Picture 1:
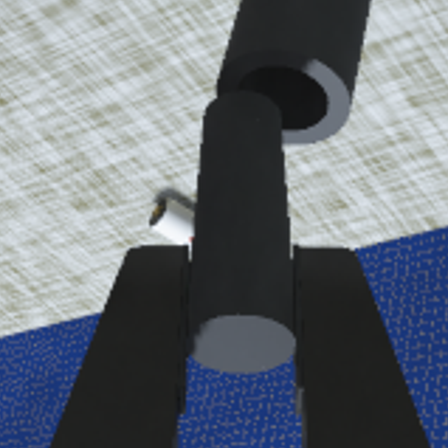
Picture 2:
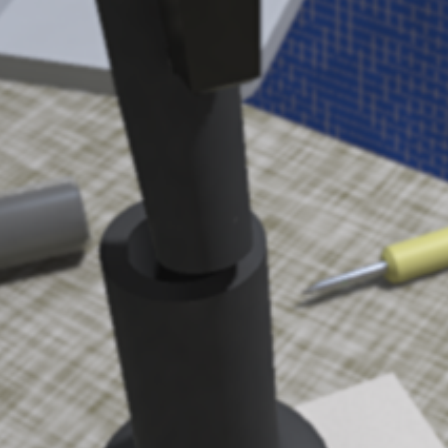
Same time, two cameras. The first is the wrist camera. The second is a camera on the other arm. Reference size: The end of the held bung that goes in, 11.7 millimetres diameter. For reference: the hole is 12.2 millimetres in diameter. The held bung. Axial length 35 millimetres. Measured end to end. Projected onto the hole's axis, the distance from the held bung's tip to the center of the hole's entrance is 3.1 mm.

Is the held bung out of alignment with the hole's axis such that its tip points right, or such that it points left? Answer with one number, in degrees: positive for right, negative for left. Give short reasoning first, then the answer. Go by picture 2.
Tip at (204, 246)
10 mm back along its center line: (190, 158)
If it were straight, that would be at (196, 168)
The difference has a component of 4.8 px left
At about 10.34 px/mm, that's 4.8 / 10.34 = 0.5 mm
Its tail end leans asin(0.5 / 10) = 3° that way, so its tip points right
Final answer: 3
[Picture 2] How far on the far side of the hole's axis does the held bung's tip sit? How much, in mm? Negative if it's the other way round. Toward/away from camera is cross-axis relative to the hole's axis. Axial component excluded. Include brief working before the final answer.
Picture 2: tip at (204, 246), hole at (182, 243)
Picture 1: tip at (242, 117), hole at (282, 99)
Let g be the gap along the axis, d the offset away from picture 2's camera, and s the offset to the right in picture 2
s ≈ 2.2 mm
In picture 2 it looks -0.5 mm out along the axis: 0.76 g + 0.65 d - 0.01 s = -0.5
In picture 1 it looks -4.6 mm across the axis (right is positive): 1.0 d - 0.09 s = -4.6
Solving: g = 3.1 mm, d = -4.4 mm
Final answer: -4.4
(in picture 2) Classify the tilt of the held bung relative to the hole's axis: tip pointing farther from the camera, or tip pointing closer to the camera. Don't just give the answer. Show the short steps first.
If it were straight, the held bung would be seen about 49° from end-on
It's seen about 60° from end-on
Its tail end leans 60 - 49 = 11° farther from the camera, so its tip points closer to the camera
Final answer: Closer
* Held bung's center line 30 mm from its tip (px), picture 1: (241, 310)
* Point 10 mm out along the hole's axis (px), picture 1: (269, 156)
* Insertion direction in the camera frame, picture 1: [0.20, -0.76, 0.62]
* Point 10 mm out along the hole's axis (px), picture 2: (173, 168)
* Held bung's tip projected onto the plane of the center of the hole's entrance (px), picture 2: (207, 269)
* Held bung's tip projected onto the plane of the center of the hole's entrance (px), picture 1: (246, 100)
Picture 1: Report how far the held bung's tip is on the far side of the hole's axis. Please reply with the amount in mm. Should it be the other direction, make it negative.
1.9
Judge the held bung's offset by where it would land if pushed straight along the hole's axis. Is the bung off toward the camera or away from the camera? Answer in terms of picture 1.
away from the camera
